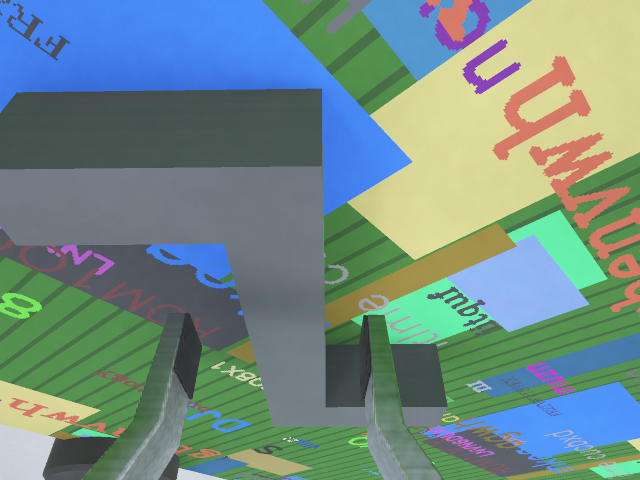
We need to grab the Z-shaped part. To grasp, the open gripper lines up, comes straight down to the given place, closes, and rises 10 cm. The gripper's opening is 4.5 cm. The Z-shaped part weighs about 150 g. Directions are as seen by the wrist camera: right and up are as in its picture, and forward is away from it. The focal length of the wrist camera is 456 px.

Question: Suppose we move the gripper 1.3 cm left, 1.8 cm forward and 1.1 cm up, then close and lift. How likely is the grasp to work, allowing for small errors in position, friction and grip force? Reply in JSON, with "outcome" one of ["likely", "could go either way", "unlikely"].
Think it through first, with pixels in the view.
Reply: Open fingertips: [169, 283] and [313, 284]
Their height above the table: 1.6 cm
Way in: a finger hits the Z-shaped part at [315, 301].
Answer: {"outcome": "unlikely"}

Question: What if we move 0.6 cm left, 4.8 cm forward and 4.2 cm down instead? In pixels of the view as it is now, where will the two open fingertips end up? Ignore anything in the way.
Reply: [213, 417] and [332, 418]

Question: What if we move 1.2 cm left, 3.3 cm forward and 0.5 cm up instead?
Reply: [188, 296] and [318, 297]
